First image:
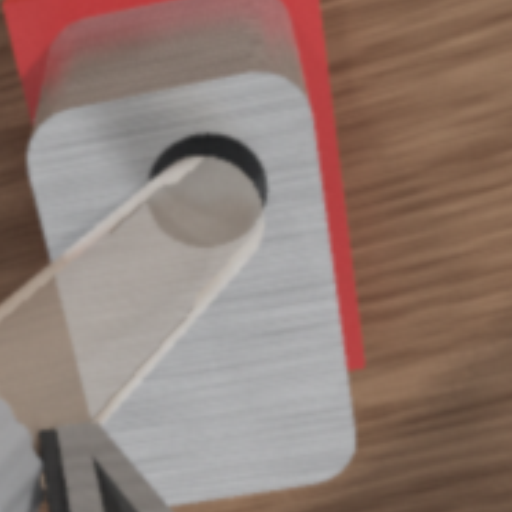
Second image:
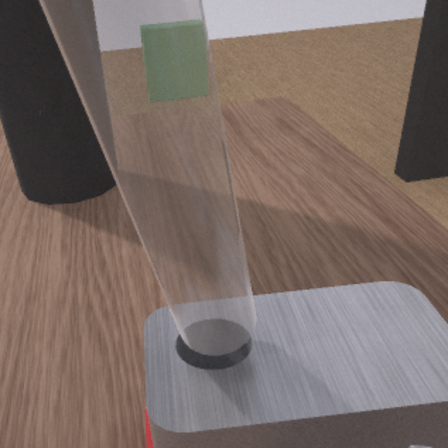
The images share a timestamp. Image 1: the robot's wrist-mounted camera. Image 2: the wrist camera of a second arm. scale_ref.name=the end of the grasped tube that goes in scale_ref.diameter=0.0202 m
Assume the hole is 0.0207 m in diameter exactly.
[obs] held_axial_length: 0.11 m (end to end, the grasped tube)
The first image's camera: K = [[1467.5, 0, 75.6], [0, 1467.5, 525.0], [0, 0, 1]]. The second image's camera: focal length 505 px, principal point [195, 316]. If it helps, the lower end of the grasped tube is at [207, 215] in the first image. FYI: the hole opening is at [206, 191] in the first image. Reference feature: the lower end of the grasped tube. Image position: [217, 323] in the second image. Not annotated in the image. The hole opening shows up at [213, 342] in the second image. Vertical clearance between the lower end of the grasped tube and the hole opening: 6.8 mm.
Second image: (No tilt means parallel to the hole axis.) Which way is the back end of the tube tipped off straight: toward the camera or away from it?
The back end is tipped toward the camera.

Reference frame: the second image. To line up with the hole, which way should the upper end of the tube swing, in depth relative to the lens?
Away from the lens

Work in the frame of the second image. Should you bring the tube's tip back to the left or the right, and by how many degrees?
The left, 8°

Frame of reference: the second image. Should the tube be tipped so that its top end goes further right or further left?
right

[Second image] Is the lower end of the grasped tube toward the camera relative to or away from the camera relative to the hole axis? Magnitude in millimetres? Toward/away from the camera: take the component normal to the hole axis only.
0 mm

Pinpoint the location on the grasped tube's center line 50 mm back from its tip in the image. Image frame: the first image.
[99, 318]

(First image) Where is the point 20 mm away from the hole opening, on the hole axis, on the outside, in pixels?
[209, 241]

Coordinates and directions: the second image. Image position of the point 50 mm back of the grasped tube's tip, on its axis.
[174, 176]

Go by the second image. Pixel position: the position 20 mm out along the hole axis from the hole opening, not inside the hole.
[210, 281]

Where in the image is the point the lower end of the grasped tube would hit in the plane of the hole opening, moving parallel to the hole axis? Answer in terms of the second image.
[218, 342]

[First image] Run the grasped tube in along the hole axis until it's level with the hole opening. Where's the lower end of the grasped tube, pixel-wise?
[206, 198]
